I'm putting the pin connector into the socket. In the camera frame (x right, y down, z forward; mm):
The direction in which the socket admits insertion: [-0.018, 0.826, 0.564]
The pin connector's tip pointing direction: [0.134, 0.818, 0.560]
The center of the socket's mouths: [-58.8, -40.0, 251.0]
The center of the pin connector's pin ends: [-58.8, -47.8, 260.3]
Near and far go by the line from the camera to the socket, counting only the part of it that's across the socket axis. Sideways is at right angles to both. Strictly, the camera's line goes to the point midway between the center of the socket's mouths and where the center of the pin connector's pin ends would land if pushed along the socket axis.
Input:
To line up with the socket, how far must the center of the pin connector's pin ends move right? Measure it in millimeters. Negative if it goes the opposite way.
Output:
-2.8
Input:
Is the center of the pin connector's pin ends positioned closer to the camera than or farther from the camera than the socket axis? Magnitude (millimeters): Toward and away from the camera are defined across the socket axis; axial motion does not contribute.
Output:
11.8 mm farther
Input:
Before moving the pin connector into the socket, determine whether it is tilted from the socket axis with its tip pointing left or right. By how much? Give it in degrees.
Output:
9 deg right
